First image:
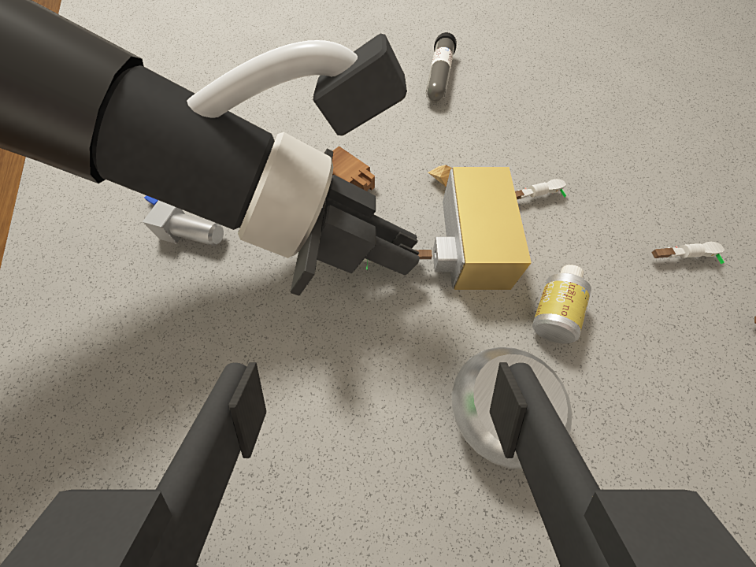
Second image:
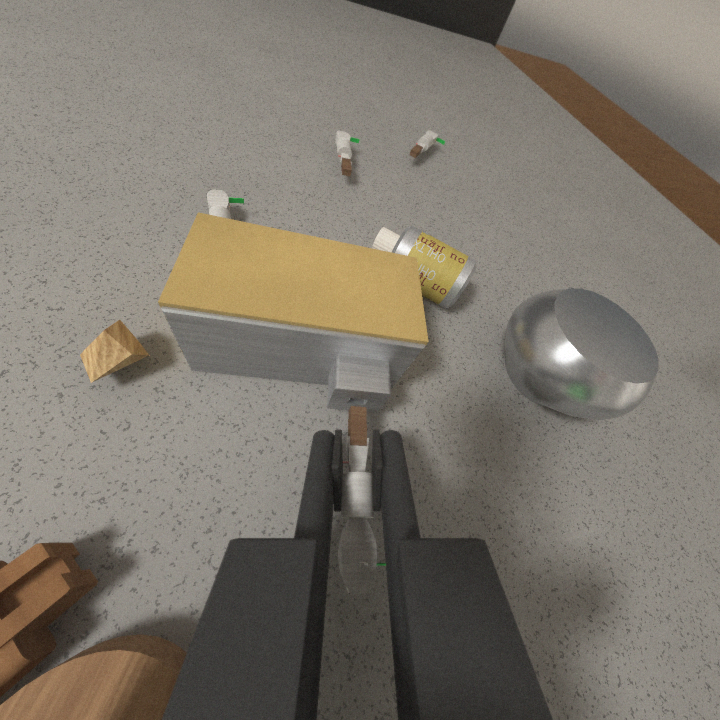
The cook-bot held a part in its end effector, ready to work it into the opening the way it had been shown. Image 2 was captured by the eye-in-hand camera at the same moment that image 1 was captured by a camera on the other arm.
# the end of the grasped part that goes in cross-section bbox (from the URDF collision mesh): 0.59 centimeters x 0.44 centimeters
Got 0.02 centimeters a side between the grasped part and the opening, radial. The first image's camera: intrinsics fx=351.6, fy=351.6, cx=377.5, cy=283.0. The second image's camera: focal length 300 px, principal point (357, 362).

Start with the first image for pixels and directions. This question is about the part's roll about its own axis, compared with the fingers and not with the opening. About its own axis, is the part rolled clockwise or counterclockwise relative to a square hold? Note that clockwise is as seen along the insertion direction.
Clockwise
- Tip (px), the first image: (431, 254)
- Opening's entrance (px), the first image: (435, 254)
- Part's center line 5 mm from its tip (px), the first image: (425, 254)
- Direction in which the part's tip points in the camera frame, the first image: [1.00, 0.00, 0.00]
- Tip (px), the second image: (357, 408)
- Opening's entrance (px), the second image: (357, 401)
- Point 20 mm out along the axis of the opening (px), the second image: (357, 455)
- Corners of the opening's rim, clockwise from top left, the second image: (350, 398), (367, 400), (363, 404), (348, 403)
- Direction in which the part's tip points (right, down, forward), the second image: [0.00, -0.86, 0.51]
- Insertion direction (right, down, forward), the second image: [0.00, -0.86, 0.51]
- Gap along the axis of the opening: 2.8 mm
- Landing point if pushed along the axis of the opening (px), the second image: (357, 401)
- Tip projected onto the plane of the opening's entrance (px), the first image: (435, 254)
